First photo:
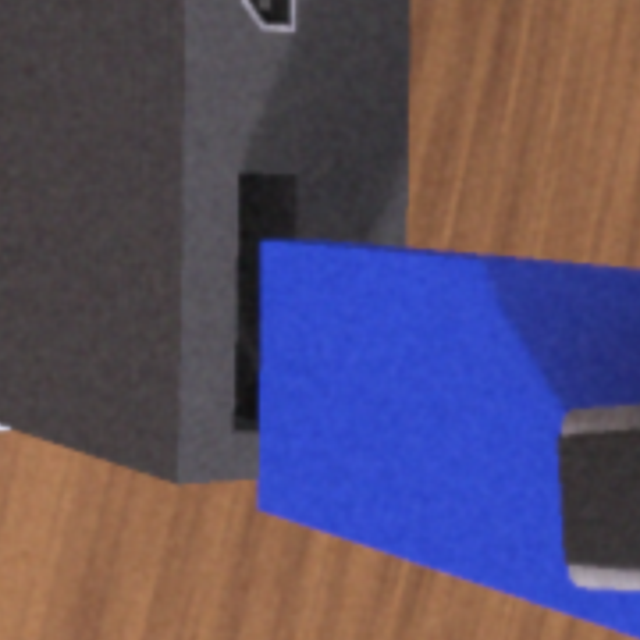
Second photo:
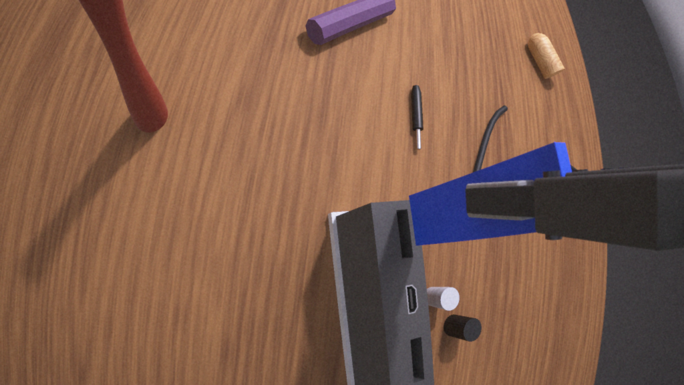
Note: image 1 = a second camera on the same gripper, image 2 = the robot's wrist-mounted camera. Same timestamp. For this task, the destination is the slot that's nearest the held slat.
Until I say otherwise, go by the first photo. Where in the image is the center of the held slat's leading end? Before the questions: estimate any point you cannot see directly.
[288, 374]

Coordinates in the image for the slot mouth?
[265, 303]

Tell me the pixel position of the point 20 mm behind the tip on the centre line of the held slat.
[406, 399]

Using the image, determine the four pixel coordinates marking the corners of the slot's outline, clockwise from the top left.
[238, 172], [296, 174], [290, 429], [233, 432]

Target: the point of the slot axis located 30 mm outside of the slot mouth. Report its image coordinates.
[439, 328]

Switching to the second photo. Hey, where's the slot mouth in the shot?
[404, 233]

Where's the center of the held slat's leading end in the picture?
[417, 219]

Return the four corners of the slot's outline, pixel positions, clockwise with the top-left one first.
[396, 210], [407, 209], [413, 257], [402, 259]

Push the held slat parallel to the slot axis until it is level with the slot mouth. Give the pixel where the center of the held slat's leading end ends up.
[408, 221]

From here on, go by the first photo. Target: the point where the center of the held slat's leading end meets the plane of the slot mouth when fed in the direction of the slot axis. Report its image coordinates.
[237, 364]

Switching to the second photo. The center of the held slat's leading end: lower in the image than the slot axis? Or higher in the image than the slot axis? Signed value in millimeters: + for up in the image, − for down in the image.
6.1

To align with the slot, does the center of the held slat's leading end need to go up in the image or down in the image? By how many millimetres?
6.1 mm down

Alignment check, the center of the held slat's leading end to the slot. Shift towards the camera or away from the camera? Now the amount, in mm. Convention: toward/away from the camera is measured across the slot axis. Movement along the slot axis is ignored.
3.6 mm towards

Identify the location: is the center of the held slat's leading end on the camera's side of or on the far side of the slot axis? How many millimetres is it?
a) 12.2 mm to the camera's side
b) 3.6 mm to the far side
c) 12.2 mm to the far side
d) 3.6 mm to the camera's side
b

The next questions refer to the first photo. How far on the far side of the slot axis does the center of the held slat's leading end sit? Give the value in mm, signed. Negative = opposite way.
-2.1
